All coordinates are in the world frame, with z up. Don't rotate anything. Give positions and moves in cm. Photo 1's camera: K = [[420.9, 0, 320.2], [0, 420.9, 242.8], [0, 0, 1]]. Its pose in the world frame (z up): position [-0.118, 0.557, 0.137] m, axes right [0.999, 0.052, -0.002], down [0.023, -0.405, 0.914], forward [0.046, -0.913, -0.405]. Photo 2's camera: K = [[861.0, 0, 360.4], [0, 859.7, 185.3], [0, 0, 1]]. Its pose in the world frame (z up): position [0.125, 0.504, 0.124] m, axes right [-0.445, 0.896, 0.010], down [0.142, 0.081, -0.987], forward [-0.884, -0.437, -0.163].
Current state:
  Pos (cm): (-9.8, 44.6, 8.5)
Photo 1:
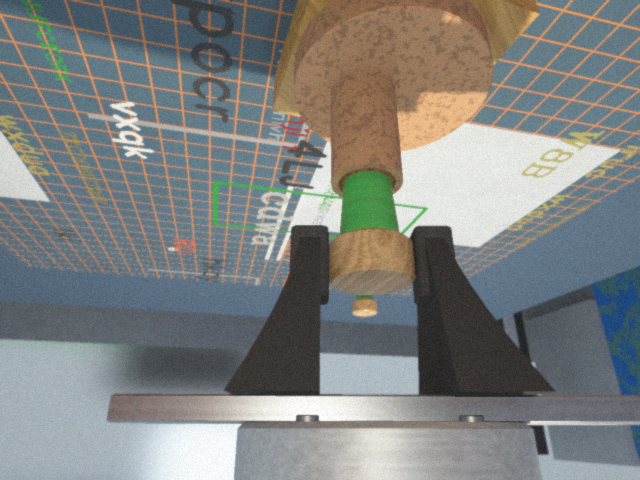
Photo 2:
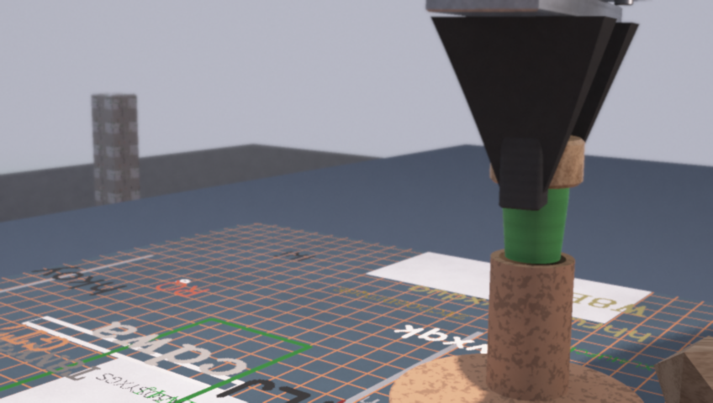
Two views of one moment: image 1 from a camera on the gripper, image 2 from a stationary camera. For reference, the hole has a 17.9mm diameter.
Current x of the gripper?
-9.8 cm
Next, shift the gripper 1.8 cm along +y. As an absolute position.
(-9.8, 46.4, 8.5)
